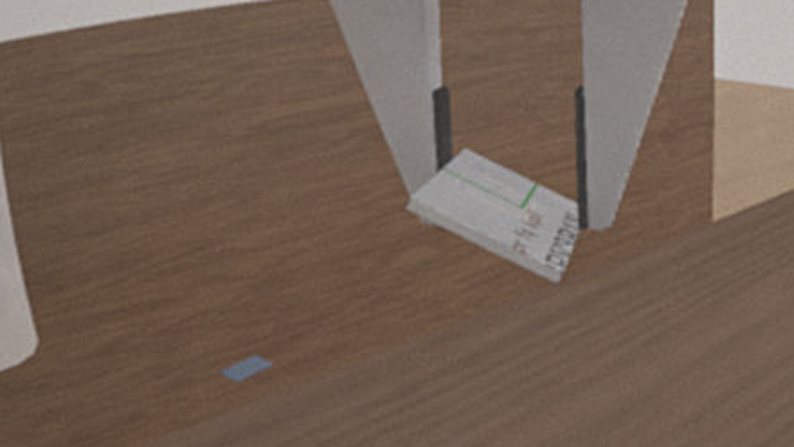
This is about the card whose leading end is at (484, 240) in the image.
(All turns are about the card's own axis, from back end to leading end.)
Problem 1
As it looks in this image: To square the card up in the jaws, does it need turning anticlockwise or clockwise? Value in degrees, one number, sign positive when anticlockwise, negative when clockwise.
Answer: 27
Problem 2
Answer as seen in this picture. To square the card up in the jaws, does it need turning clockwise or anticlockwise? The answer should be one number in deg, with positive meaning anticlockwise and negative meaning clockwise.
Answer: 27
